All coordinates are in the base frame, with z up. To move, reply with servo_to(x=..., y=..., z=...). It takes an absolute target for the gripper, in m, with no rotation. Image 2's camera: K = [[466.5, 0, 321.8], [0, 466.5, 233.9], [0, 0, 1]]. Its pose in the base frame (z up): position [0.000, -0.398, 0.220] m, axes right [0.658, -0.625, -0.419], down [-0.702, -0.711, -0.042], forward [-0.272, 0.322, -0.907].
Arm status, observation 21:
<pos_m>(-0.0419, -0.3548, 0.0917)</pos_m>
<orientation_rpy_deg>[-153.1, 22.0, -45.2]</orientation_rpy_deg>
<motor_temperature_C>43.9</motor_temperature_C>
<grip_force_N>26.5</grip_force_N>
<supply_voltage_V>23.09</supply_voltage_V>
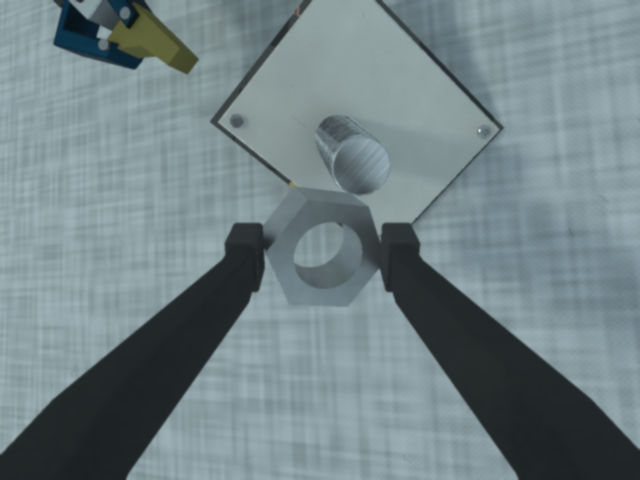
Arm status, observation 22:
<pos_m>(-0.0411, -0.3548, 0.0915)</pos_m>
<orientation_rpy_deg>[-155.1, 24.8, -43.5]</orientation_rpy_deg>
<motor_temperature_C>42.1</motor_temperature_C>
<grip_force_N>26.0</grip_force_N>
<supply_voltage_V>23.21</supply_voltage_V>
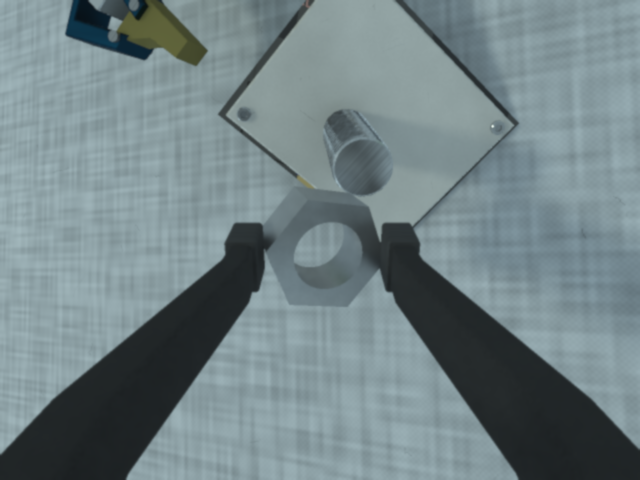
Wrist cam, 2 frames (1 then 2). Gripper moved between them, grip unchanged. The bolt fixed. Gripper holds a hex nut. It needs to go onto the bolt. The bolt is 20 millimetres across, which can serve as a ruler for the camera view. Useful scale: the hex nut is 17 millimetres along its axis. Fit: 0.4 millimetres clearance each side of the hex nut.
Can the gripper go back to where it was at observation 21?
servo_to(x=-0.0419, y=-0.3548, z=0.0917)
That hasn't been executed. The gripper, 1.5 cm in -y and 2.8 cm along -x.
servo_to(x=-0.0691, y=-0.3698, z=0.0915)
